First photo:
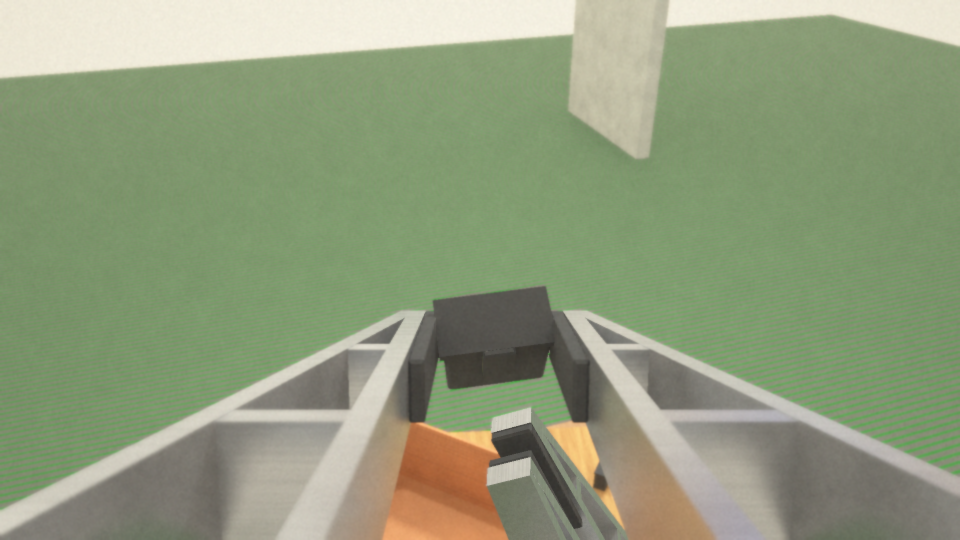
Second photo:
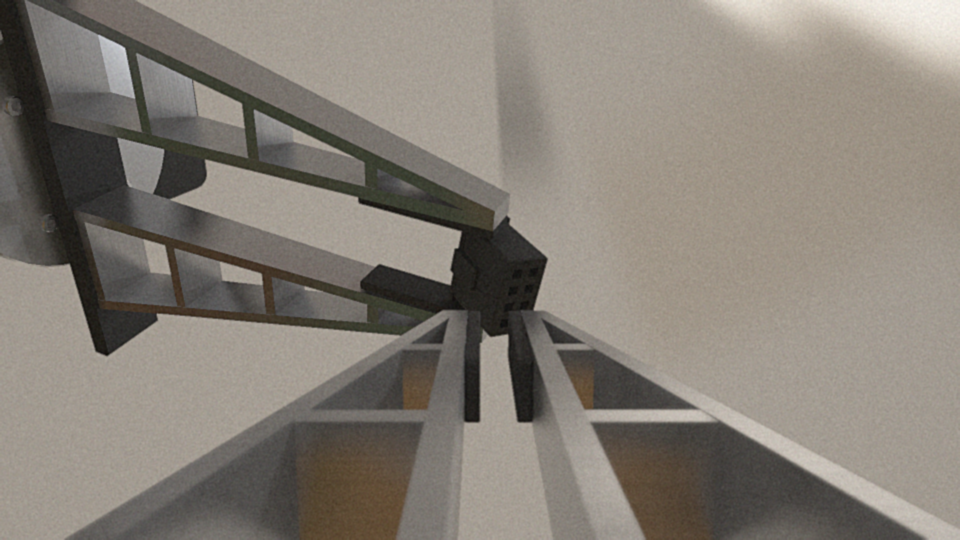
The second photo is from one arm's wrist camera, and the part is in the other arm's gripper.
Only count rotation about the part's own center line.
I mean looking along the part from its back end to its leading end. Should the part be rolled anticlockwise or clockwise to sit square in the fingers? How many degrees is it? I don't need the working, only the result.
8 degrees clockwise
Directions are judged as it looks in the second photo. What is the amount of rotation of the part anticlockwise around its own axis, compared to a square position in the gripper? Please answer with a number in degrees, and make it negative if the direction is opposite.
-8
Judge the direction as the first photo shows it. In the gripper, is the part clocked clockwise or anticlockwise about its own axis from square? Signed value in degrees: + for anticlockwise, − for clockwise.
8
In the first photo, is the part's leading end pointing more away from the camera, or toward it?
Away
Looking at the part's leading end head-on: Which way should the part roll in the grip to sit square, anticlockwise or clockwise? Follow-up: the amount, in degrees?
8 degrees anticlockwise
